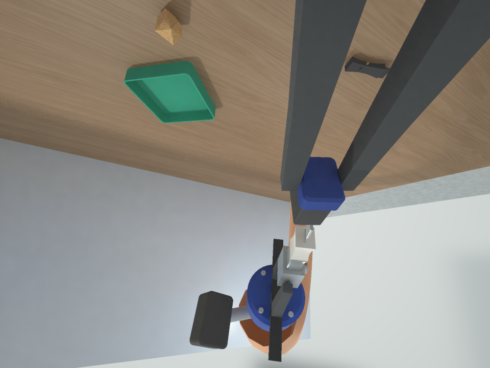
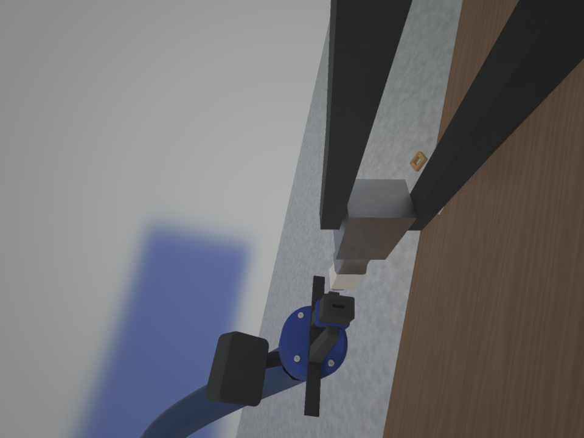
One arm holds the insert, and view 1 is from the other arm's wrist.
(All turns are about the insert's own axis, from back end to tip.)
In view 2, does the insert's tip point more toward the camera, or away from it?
Away
